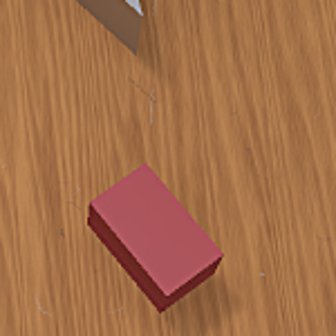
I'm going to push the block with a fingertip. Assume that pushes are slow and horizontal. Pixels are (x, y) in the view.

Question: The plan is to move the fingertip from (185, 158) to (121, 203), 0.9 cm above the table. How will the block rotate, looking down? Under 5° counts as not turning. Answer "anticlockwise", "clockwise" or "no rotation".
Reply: anticlockwise
